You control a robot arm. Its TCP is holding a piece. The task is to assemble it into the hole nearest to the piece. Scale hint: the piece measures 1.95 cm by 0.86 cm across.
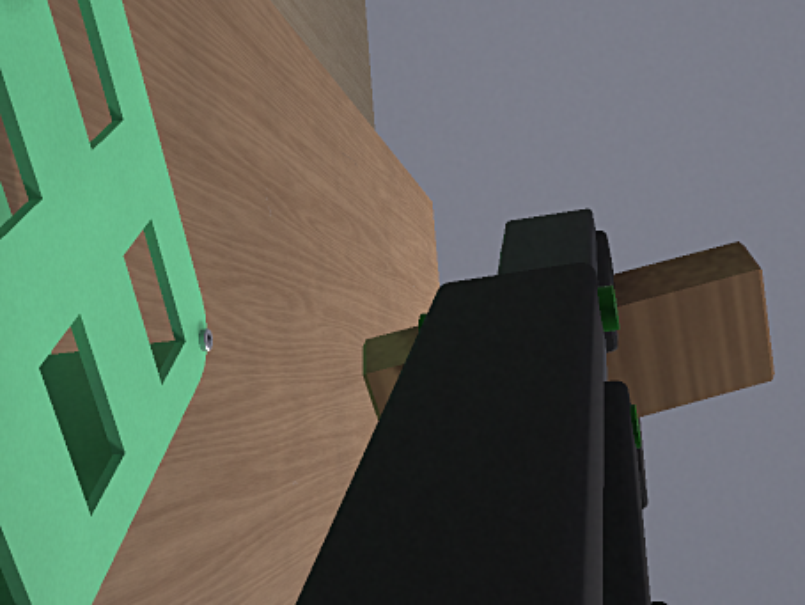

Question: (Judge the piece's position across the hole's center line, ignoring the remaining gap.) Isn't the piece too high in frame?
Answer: No
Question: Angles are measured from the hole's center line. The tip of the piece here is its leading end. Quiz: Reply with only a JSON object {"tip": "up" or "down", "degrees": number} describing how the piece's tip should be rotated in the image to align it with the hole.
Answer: {"tip": "up", "degrees": 9}
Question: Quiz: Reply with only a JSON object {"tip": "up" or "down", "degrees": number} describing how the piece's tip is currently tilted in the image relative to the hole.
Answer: {"tip": "down", "degrees": 9}
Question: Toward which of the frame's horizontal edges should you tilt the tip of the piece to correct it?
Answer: Toward the top edge
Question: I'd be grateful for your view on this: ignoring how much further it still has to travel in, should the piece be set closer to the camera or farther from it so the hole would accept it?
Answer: farther
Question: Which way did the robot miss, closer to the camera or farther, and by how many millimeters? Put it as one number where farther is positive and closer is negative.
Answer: -2.3 mm
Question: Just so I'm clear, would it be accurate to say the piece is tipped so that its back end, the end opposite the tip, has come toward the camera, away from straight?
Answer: No
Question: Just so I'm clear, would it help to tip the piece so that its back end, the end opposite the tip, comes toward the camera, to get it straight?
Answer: Yes
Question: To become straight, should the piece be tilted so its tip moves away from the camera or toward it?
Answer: It should be tilted so its tip moves away from the camera.
